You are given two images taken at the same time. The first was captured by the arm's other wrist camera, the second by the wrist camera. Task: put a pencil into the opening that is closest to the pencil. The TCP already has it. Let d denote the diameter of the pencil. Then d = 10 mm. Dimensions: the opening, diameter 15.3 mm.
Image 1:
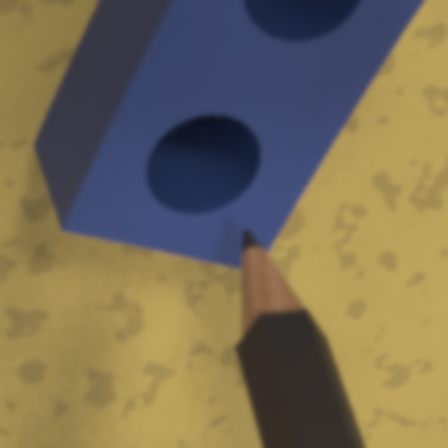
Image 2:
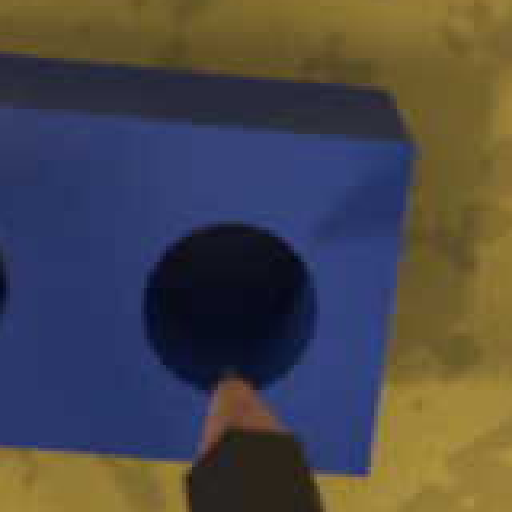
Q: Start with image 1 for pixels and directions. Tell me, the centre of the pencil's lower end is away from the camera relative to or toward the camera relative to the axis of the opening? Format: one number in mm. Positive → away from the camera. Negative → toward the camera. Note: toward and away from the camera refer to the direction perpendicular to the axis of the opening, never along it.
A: -0.2
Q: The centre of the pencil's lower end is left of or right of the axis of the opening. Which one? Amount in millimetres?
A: right, 0.5 mm
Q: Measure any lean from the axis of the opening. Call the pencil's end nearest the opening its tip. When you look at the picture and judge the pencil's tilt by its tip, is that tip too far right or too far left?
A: The tip is too far right.
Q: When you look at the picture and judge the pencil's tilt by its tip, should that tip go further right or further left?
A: The tip should go further left.
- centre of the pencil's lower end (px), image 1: (246, 232)
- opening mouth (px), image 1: (204, 165)
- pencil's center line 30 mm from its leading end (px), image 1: (301, 405)
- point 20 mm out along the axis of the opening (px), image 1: (249, 247)
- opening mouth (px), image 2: (230, 311)
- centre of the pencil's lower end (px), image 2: (227, 370)
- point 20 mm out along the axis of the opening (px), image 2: (234, 383)
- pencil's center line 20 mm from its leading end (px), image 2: (251, 484)
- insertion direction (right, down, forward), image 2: [-0.01, -0.48, 0.87]
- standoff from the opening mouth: 17.3 mm
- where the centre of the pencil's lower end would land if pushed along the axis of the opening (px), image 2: (224, 308)
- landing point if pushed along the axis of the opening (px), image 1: (207, 162)
